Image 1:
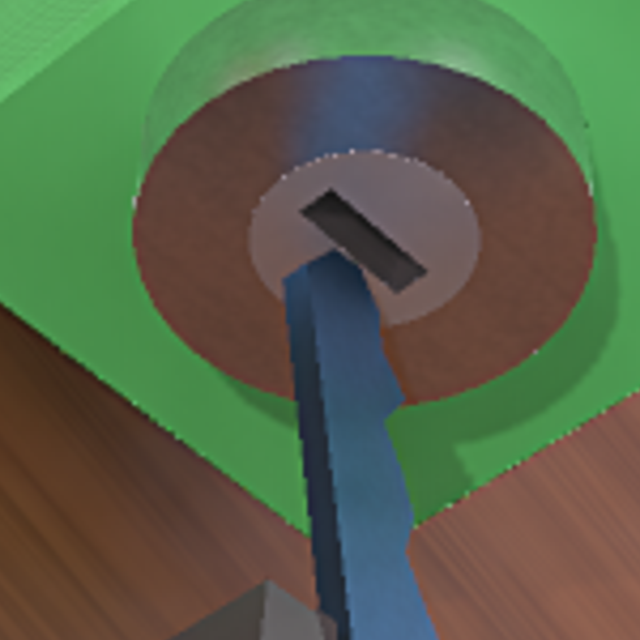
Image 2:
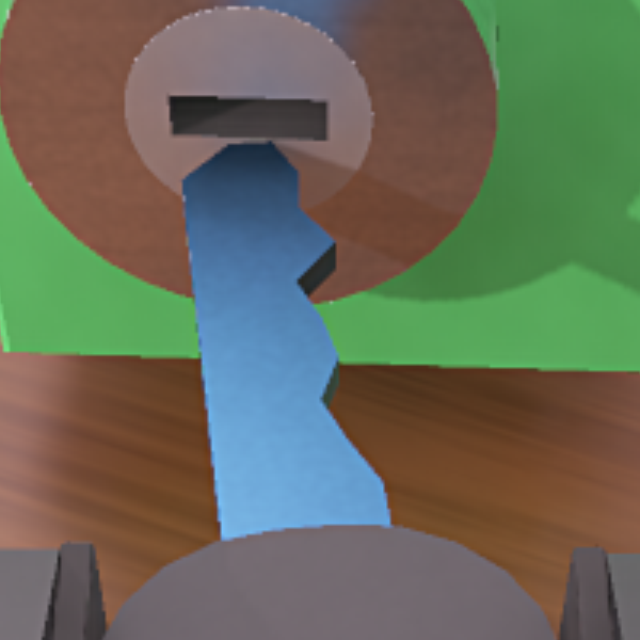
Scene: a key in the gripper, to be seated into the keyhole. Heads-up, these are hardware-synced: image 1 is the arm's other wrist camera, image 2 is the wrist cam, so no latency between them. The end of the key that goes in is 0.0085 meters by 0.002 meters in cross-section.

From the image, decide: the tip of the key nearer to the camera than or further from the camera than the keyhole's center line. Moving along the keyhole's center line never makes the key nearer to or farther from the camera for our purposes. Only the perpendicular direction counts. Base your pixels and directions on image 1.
further

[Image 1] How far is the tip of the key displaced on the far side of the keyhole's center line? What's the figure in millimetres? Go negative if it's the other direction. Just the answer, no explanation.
1.7

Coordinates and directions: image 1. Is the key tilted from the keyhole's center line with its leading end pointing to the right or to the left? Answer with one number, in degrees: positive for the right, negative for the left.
-6

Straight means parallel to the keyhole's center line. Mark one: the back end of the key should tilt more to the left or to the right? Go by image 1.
left

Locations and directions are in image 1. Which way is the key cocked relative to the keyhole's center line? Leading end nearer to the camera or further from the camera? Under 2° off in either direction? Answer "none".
nearer

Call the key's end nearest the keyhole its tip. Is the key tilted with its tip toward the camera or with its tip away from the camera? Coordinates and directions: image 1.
It's tilted 7° with its tip toward the camera.

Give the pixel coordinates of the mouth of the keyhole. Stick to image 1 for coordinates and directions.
[364, 241]

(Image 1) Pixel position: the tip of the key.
[335, 265]

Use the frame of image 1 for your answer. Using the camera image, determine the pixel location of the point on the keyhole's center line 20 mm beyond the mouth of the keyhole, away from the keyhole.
[364, 474]

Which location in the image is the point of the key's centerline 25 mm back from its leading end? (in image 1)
[379, 599]

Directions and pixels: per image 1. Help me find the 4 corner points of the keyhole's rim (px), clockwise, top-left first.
[298, 211], [331, 187], [429, 272], [396, 294]

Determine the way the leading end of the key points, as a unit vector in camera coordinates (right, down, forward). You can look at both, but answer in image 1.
[-0.10, -0.68, 0.73]

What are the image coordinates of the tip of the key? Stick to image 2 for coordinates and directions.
[250, 157]

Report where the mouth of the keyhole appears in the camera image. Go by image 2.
[248, 117]

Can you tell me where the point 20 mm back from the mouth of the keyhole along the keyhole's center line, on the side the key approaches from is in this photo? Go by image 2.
[223, 356]

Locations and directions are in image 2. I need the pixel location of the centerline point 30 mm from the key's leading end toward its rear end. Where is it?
[306, 535]

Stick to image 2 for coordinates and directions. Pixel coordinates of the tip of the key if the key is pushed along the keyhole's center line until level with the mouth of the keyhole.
[250, 153]

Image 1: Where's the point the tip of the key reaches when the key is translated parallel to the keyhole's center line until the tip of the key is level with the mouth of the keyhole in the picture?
[335, 262]

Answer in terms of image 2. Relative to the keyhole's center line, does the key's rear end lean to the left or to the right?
right

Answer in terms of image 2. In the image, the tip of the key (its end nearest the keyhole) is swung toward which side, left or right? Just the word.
left

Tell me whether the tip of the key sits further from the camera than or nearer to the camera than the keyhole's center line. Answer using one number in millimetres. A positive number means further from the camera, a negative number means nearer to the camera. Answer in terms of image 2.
2.5

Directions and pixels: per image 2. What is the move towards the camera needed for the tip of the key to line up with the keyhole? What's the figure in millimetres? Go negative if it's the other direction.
2.5
